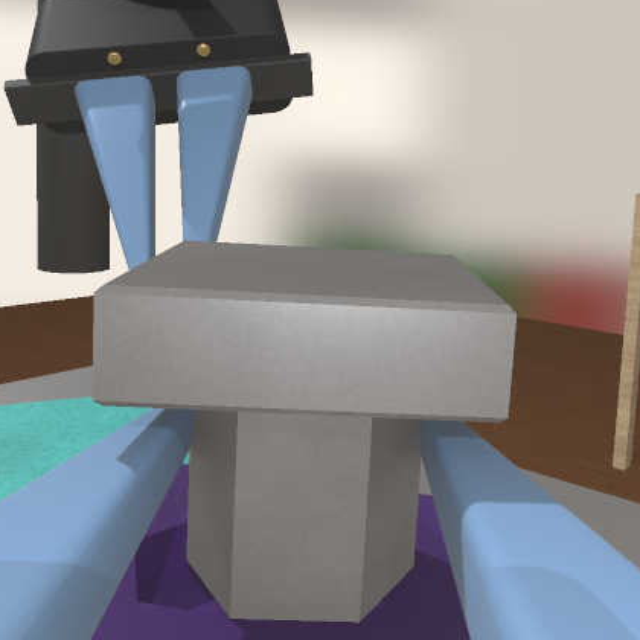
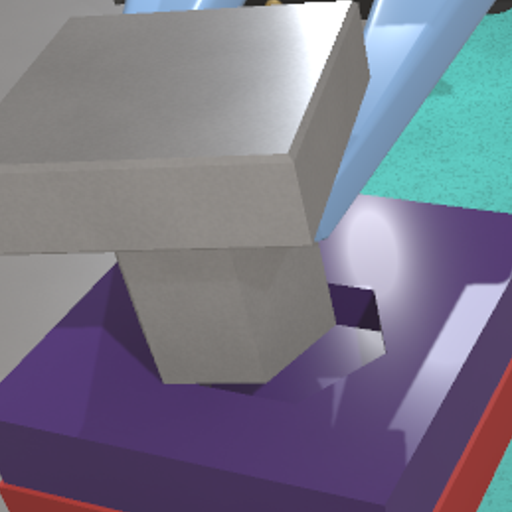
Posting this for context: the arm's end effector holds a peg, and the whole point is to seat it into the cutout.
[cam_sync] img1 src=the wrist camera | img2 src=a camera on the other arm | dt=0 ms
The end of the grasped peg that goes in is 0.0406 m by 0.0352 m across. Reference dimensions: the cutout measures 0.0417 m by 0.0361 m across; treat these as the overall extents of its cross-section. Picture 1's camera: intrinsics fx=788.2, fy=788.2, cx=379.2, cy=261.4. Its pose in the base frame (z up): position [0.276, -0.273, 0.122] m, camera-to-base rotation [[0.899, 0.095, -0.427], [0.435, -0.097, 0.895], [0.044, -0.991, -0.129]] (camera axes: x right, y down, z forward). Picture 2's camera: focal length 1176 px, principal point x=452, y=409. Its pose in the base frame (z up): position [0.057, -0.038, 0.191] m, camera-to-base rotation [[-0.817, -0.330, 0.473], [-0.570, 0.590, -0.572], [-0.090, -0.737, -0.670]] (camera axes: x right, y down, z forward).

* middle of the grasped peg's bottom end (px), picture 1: x=300, y=562
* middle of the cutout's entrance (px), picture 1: x=239, y=557
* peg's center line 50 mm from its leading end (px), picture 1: x=314, y=288
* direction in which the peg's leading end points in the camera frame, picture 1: [-0.06, 0.99, 0.13]
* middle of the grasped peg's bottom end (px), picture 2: x=237, y=325
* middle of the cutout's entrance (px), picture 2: x=289, y=335
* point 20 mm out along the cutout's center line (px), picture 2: x=270, y=252
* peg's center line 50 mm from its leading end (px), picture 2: x=171, y=97
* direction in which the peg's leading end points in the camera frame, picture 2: [0.11, 0.74, 0.66]
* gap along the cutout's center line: 0.5 mm
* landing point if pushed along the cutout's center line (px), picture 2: x=238, y=327
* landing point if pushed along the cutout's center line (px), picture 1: x=300, y=565
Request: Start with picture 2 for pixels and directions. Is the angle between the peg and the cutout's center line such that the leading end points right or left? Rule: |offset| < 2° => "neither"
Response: neither
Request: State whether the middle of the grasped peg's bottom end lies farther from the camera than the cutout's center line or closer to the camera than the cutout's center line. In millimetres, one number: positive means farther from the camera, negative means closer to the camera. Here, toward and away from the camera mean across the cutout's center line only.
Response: 6.6
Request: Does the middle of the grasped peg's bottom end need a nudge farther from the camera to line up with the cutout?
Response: no
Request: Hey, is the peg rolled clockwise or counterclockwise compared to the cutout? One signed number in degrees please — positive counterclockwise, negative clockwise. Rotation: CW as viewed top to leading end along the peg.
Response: 14.5
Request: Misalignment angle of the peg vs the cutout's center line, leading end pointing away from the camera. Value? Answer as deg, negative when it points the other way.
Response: -0.6
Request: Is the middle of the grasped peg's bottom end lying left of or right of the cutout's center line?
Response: left
